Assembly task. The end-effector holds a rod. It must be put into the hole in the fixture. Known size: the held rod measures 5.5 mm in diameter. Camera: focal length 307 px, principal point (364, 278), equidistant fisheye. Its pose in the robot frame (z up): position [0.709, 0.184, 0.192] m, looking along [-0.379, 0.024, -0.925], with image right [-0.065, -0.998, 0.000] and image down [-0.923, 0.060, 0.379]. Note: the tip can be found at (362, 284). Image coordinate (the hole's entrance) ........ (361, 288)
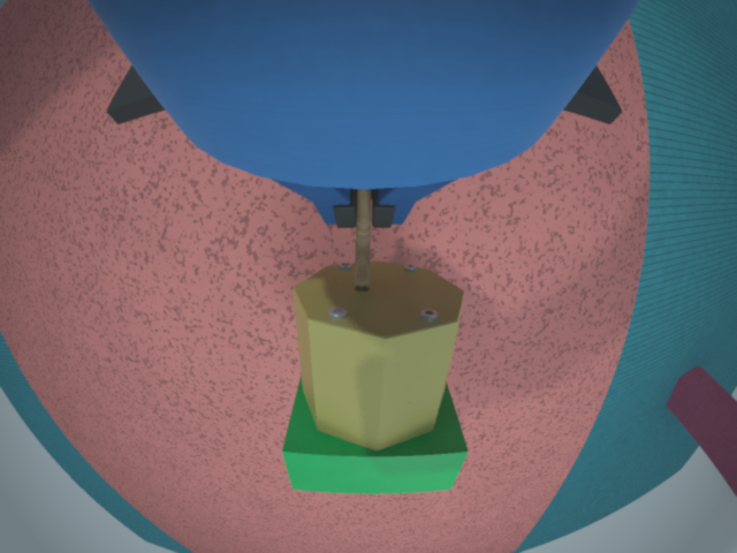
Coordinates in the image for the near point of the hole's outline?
(361, 291)

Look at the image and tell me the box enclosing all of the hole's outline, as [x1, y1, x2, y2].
[354, 285, 369, 291]

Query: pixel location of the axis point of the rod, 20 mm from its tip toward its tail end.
(363, 231)

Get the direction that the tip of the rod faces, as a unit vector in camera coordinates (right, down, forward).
[-0.02, 0.96, 0.26]

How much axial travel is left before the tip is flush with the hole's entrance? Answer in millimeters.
1.7 mm

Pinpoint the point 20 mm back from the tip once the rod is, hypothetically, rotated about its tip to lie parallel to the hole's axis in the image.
(363, 232)

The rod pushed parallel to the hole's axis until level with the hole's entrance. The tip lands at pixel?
(361, 288)

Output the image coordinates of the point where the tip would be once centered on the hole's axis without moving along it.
(361, 284)

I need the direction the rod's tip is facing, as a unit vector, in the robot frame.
[-0.99, 0.09, 0.12]

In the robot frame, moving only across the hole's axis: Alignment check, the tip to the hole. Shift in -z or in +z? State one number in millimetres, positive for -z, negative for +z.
0.0

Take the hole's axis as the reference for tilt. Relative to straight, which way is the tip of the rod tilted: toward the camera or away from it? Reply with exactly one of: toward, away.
toward

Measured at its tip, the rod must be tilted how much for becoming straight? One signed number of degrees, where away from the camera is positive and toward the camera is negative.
+7°

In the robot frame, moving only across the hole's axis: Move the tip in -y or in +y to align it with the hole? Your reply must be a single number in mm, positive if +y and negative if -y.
0.0

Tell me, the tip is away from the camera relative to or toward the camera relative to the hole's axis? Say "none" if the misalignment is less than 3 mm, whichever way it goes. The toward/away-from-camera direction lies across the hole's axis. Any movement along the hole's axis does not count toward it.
none

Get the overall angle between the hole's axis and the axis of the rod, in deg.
7 degrees
